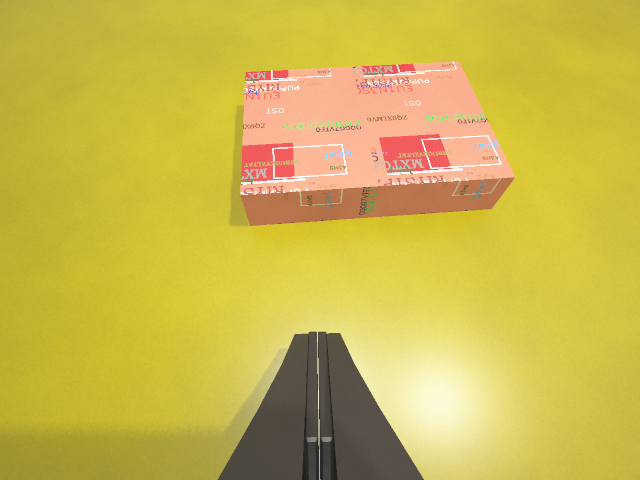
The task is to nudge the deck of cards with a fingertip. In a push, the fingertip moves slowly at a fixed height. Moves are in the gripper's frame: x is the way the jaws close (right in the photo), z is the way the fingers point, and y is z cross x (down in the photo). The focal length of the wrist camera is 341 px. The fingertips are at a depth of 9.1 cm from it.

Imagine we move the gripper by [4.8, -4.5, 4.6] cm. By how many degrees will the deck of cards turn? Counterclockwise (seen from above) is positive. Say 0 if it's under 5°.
21

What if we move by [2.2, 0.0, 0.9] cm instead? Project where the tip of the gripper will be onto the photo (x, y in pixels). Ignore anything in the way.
[392, 337]
